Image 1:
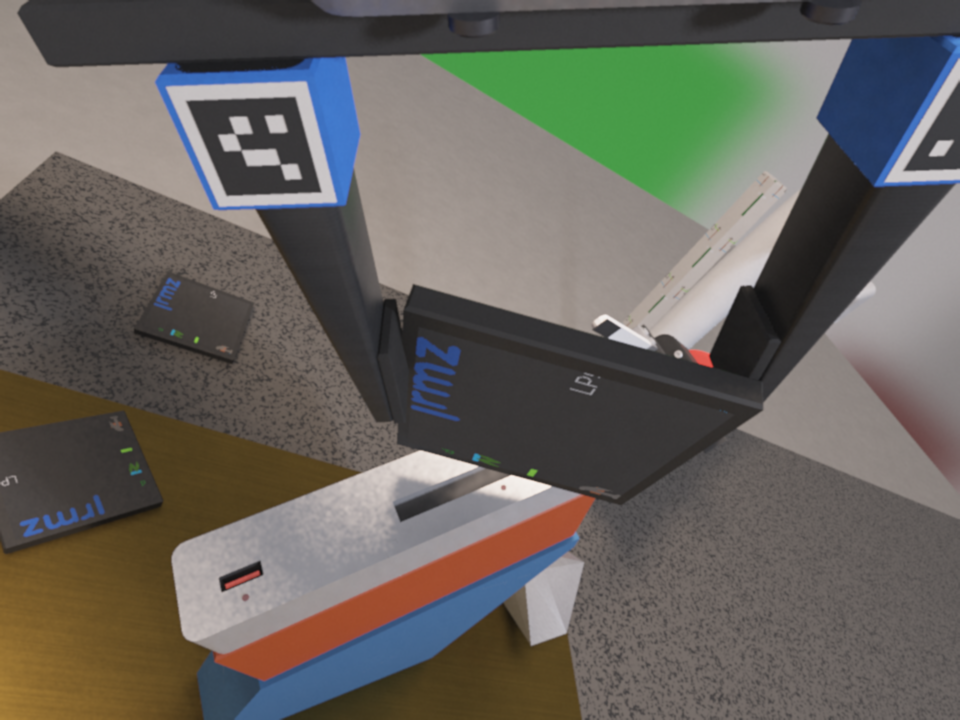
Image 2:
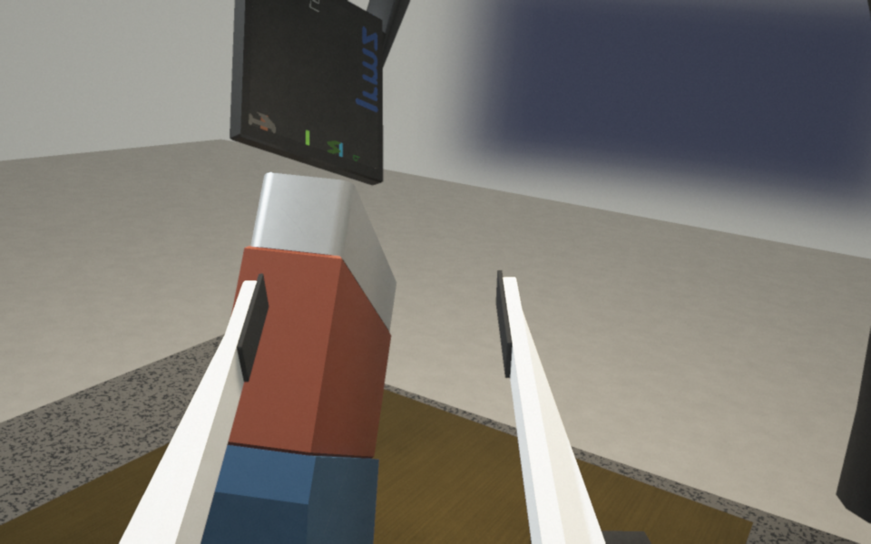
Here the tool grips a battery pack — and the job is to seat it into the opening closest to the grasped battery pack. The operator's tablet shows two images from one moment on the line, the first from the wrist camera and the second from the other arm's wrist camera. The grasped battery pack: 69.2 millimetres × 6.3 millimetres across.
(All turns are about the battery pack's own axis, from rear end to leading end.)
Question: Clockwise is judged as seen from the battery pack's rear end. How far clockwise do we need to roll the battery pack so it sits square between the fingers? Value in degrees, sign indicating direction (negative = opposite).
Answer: -15
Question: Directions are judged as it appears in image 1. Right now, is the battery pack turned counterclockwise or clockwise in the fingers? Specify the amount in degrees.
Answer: Clockwise, 15°
